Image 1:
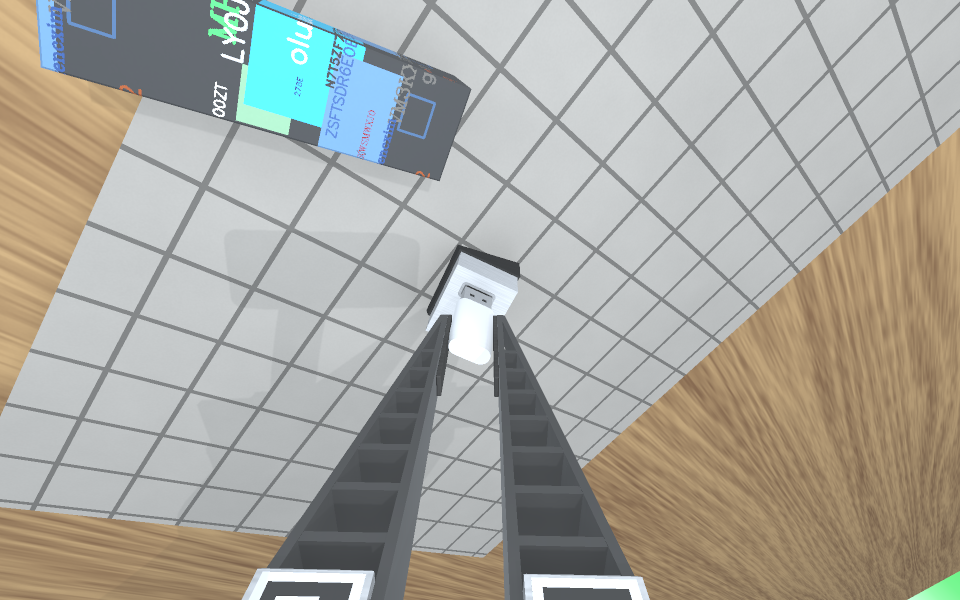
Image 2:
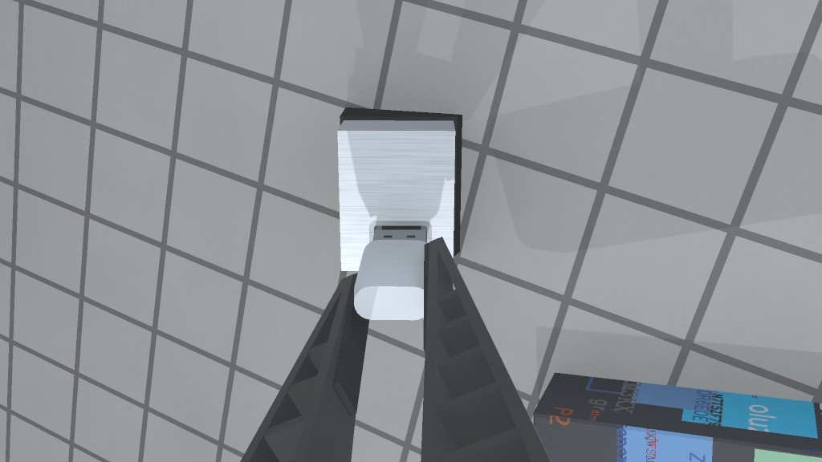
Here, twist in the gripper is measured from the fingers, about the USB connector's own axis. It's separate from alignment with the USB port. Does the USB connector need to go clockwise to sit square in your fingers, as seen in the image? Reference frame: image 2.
No
